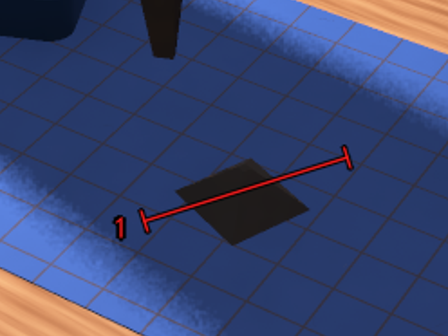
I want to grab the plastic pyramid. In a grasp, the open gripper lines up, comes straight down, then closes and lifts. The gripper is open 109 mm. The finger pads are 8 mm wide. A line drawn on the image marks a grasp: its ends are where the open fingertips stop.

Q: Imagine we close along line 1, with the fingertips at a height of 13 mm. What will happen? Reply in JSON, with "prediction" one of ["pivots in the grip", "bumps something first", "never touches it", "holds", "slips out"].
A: {"prediction": "slips out"}
